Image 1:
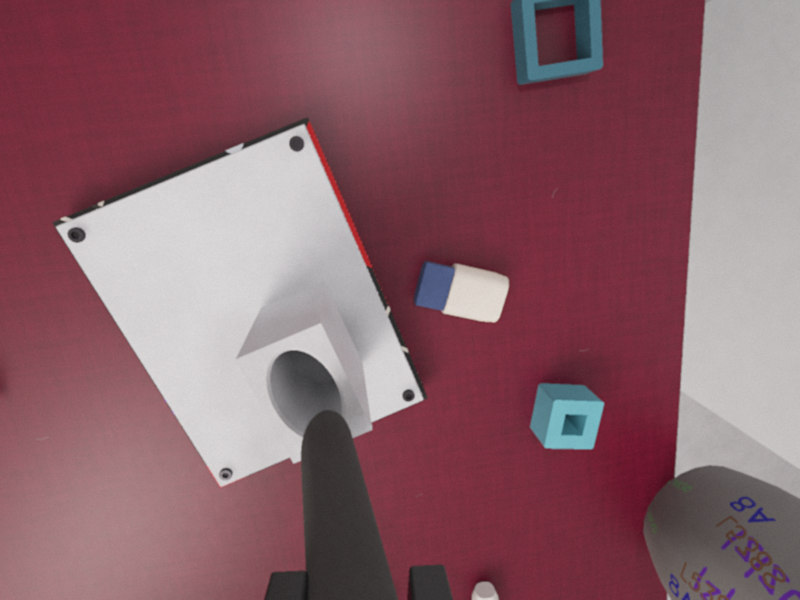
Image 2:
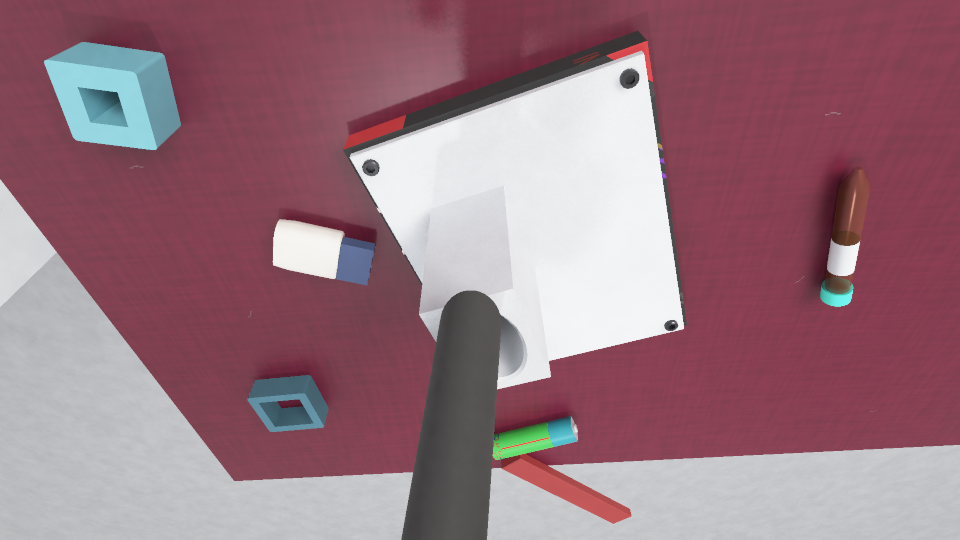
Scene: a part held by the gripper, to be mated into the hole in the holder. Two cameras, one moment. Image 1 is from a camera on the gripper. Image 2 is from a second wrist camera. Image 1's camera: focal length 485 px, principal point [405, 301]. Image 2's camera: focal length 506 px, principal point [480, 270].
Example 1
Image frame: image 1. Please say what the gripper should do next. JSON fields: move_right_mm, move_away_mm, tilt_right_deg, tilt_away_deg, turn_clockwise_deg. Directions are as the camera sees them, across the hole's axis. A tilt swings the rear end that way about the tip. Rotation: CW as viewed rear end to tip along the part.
{"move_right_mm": -7.5, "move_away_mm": -15.9, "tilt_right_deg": -5, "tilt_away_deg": 6, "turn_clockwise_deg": -24}
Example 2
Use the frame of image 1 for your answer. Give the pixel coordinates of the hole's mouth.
[306, 396]
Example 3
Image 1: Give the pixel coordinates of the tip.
[327, 453]
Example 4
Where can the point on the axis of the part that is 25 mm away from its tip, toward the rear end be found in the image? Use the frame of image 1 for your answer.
[334, 499]
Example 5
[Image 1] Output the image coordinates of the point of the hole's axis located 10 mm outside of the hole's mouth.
[304, 411]
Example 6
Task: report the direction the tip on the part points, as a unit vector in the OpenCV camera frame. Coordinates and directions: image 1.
[-0.23, -0.17, 0.96]
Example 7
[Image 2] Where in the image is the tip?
[470, 326]
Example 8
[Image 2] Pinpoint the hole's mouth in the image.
[489, 347]
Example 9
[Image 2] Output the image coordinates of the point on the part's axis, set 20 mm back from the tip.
[462, 391]
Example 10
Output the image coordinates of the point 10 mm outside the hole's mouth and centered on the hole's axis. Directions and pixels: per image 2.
[489, 374]
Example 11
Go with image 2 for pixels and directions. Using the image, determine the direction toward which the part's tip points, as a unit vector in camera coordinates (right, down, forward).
[0.08, -0.71, 0.70]
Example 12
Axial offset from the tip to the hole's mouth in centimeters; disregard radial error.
0.7 cm
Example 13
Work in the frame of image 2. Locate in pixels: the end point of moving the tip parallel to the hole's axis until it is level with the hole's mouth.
[470, 307]
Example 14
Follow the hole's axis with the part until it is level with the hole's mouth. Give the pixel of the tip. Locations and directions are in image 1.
[327, 441]
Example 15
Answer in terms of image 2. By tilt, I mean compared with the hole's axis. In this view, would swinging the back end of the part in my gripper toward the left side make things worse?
Yes
